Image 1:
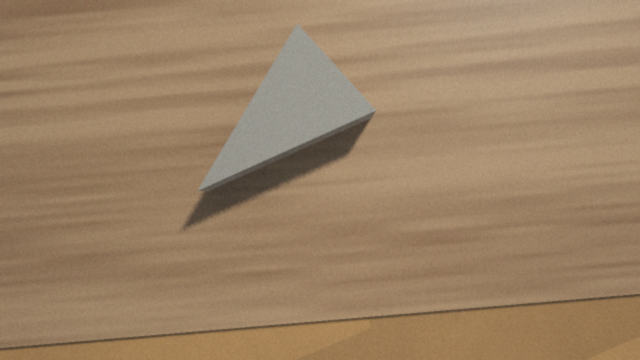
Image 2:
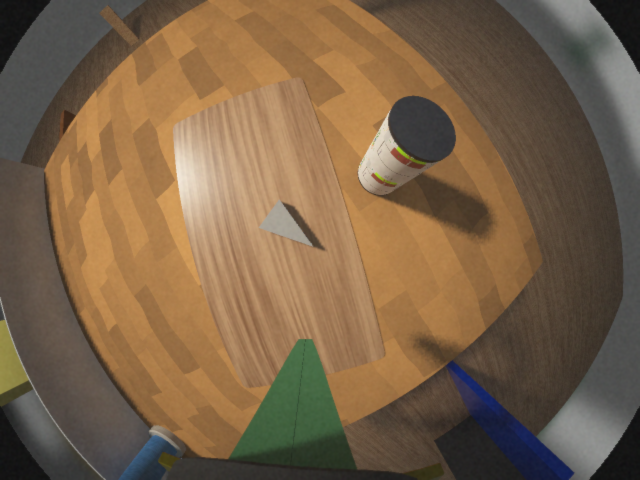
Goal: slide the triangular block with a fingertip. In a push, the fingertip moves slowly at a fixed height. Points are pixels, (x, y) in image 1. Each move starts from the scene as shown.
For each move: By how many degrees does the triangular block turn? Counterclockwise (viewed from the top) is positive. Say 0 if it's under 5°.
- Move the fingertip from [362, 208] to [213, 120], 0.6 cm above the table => -44
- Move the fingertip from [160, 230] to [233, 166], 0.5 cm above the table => 0
